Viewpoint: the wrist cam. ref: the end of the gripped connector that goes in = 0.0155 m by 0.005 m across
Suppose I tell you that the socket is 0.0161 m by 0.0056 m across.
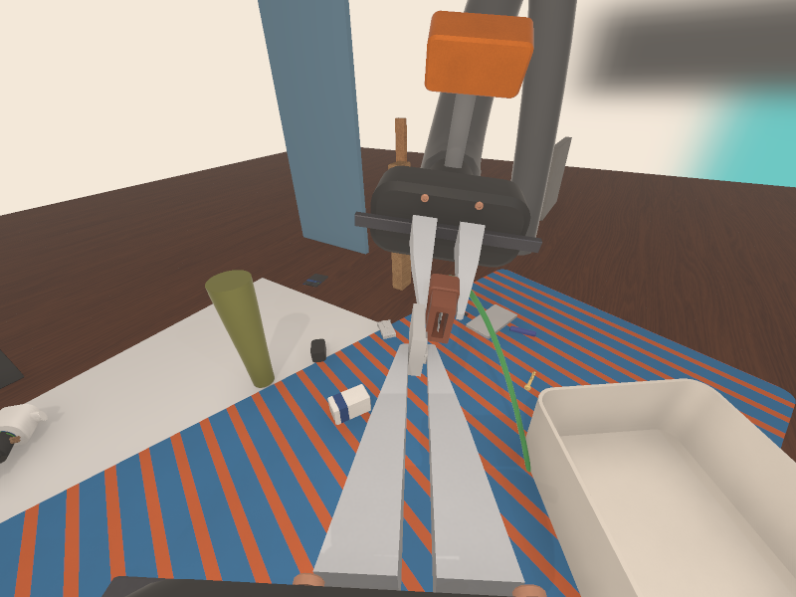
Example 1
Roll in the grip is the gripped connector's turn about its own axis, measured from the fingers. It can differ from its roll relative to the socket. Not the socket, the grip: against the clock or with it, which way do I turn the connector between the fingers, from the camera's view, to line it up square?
against

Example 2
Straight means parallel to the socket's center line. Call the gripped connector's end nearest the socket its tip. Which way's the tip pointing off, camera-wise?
Away from the camera.

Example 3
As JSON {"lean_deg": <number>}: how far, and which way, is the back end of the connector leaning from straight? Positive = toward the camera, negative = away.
{"lean_deg": 9}

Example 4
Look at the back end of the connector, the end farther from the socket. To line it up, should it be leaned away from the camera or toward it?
Away

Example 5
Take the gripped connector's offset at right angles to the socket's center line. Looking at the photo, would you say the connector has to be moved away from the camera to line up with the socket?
Yes

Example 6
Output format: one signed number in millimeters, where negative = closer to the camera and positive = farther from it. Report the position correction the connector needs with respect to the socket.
6.0

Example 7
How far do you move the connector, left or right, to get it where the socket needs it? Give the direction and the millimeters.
10.6 mm right

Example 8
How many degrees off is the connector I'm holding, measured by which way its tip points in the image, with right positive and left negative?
-5°

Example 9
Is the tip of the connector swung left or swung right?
It's swung left.
